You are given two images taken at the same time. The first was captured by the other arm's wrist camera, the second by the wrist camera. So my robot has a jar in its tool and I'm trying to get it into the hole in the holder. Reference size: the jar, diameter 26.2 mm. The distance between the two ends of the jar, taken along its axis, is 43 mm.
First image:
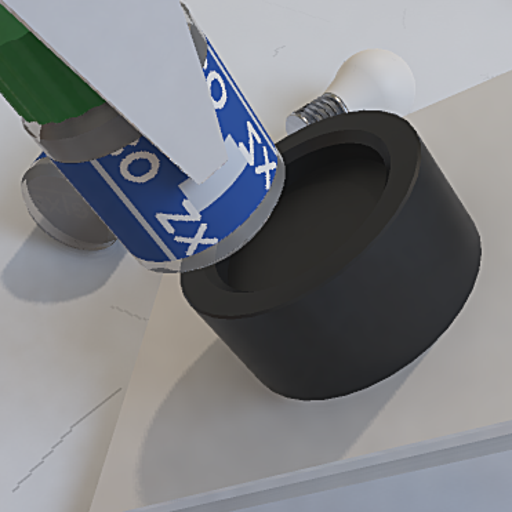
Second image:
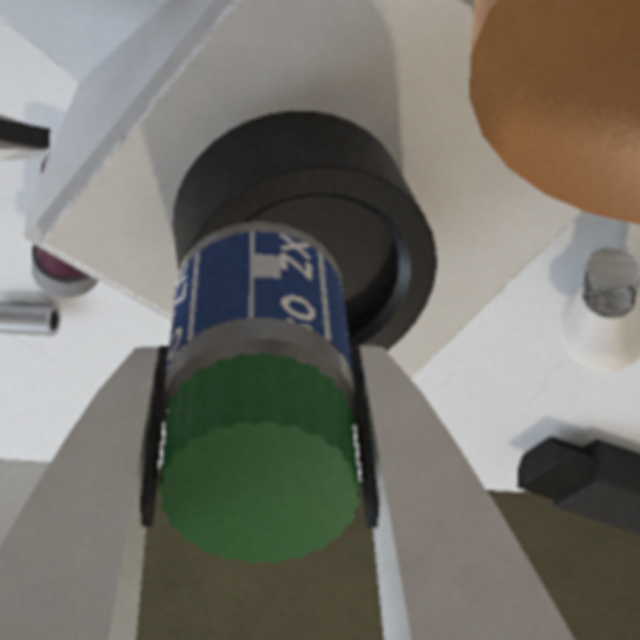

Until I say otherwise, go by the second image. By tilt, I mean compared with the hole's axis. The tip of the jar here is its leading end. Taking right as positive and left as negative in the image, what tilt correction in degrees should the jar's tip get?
-8°
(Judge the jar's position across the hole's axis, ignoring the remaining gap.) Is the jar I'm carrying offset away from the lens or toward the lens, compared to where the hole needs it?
It's offset toward the lens.
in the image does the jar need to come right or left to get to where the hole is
right
